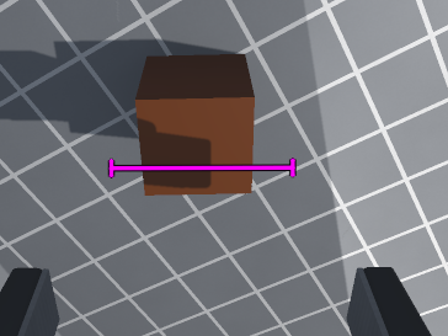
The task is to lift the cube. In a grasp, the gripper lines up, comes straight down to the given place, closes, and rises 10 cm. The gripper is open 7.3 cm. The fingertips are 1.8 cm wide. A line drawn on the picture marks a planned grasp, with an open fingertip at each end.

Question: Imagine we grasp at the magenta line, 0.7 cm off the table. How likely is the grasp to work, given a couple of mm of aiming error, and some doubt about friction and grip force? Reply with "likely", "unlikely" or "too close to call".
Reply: unlikely
